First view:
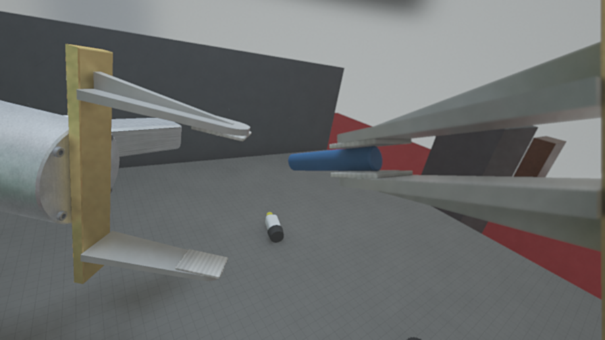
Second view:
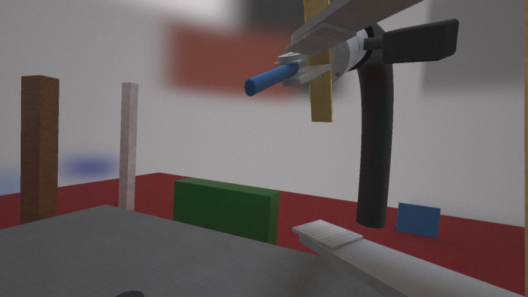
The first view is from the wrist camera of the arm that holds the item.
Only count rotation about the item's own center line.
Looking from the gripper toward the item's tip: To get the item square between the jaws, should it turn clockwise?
yes
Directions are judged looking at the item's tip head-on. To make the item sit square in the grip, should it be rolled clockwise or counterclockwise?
counterclockwise
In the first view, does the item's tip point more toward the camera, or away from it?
away
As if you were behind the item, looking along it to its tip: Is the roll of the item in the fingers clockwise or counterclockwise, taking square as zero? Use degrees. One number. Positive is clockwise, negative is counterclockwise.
-16
